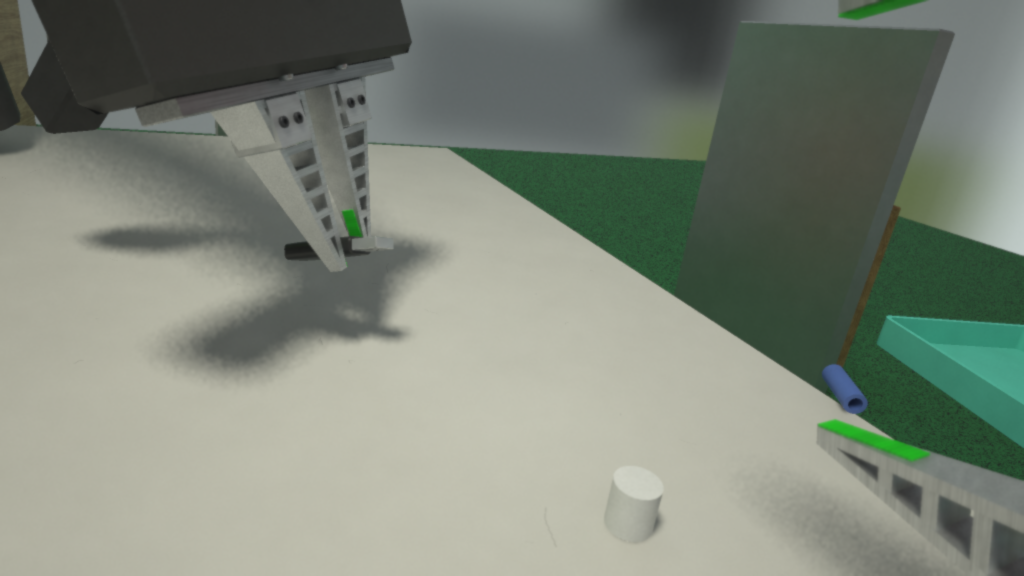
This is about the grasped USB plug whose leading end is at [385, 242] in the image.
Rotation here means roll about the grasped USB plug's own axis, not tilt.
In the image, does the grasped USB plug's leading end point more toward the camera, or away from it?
Toward
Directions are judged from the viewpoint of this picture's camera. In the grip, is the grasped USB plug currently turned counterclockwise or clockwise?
Clockwise
